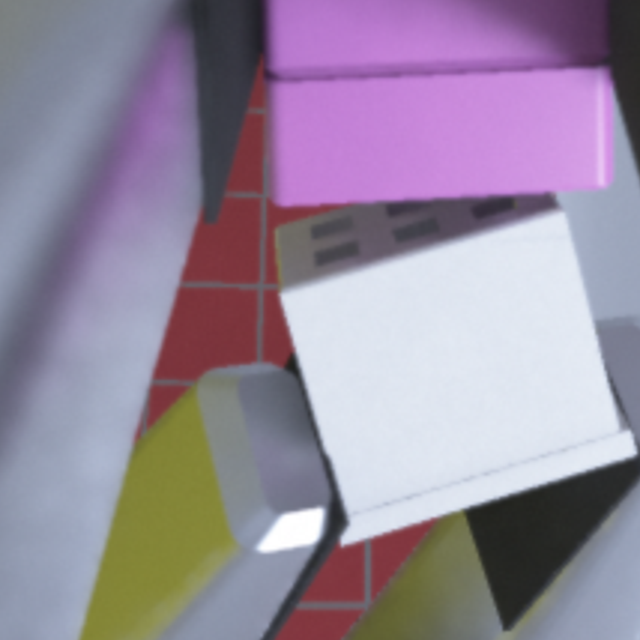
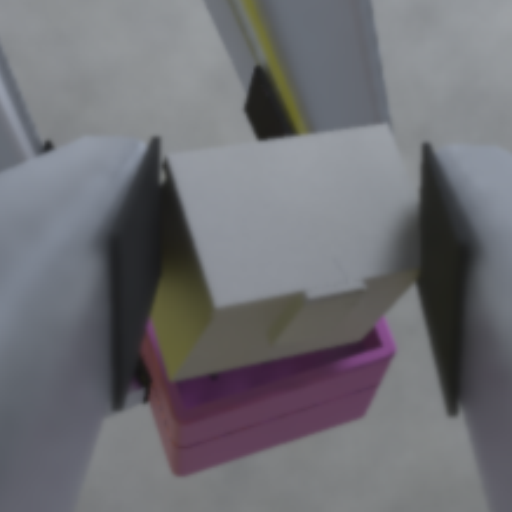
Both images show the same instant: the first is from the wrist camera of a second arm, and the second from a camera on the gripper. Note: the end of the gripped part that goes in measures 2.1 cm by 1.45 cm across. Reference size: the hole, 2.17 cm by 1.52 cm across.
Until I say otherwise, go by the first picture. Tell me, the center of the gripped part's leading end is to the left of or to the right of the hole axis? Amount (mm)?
Left, 1.7 mm
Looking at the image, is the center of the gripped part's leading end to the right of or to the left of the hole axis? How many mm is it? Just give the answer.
Left, 1.7 mm
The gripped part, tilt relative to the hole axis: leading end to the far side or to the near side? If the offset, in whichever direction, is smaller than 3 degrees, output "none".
none
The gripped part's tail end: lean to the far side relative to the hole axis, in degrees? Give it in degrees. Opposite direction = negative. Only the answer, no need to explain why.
2.0
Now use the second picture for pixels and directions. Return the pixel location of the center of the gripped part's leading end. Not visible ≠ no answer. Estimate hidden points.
(246, 296)
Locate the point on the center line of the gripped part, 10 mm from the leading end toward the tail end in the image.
(274, 255)
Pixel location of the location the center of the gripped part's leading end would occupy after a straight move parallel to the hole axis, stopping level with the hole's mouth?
(244, 309)
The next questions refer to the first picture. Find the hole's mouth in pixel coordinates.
(432, 164)
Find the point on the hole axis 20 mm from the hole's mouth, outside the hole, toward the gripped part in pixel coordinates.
(438, 416)
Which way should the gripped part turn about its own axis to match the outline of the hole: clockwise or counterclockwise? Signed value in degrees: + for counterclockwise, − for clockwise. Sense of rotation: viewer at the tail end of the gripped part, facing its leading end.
1.3
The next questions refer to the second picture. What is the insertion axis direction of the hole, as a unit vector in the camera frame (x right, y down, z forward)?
[-0.12, 0.41, 0.91]
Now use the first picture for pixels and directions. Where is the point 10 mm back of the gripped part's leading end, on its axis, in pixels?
(444, 338)
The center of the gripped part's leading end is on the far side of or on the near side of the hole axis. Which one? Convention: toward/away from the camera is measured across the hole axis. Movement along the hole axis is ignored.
Near side
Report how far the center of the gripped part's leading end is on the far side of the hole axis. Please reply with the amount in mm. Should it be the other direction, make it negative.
-1.0
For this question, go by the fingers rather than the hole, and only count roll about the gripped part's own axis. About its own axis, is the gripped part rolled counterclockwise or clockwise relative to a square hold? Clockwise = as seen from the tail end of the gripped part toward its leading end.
Counterclockwise
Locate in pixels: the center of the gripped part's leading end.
(411, 217)
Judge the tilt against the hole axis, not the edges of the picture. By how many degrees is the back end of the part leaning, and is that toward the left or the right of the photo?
13.2°, toward the right.
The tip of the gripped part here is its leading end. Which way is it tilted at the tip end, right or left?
left
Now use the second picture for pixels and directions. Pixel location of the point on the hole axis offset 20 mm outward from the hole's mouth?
(276, 236)
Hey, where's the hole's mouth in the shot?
(262, 311)
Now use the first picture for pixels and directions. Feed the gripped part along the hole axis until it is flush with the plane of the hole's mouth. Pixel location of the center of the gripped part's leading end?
(410, 168)
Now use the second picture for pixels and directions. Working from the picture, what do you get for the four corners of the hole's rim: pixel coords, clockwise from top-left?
(140, 276), (333, 220), (383, 346), (185, 410)
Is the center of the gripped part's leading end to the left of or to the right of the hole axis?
Left
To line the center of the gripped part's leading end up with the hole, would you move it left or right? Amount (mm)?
Right, 1.9 mm
